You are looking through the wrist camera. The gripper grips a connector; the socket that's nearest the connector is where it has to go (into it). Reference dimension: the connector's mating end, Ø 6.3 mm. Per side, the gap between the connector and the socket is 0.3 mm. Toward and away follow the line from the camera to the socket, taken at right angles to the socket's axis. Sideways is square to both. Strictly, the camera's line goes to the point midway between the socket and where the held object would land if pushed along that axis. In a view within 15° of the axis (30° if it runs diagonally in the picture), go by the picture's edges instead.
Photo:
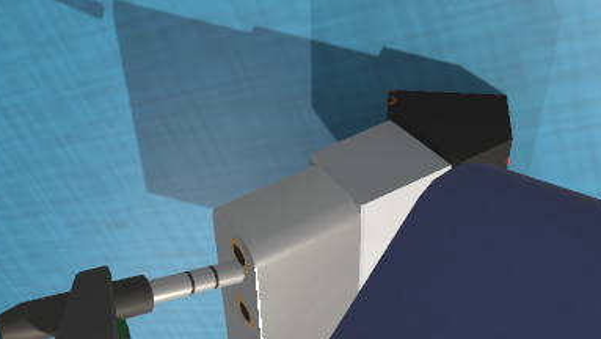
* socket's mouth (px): (239, 255)
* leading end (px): (240, 270)
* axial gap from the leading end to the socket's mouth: 3 mm
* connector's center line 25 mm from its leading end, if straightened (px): (161, 306)
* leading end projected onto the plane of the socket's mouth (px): (250, 265)
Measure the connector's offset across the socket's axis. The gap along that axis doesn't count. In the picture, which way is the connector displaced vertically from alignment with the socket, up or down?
Down
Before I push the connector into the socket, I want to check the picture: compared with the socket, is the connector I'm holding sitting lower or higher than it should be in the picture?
lower
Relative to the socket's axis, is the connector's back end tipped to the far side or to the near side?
near side
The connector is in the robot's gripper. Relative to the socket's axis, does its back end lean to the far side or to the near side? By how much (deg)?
13° to the near side
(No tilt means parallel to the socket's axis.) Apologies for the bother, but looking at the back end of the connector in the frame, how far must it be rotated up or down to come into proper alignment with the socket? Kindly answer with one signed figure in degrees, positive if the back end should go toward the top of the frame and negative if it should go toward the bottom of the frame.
-9°
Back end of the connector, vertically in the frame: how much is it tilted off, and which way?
9°, up
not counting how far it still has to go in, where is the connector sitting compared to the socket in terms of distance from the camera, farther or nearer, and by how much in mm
nearer, 6 mm
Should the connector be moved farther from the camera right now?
Yes
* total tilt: 16°
